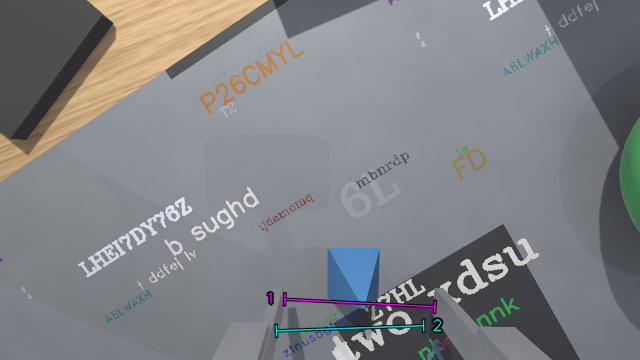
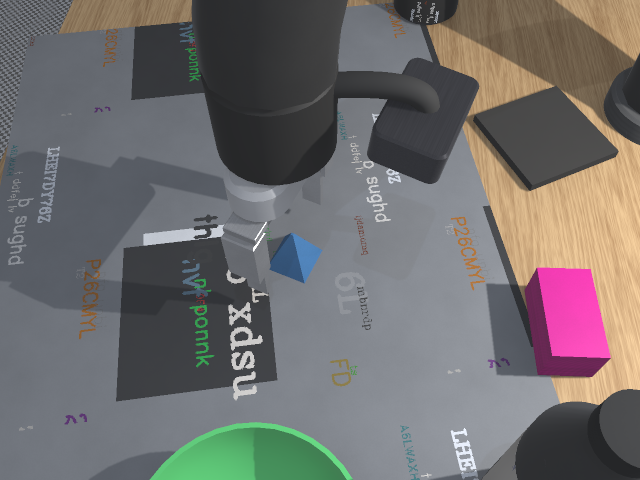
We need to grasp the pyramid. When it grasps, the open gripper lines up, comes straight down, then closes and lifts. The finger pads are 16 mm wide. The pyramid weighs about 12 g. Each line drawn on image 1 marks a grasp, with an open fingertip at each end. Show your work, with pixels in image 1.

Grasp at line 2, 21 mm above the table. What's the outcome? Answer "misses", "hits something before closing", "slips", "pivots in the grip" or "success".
Open fingertips: [276, 330] and [423, 325]
Way in: clear.
Between the pads: nothing. They close 7 mm to the side of it.
Answer: misses
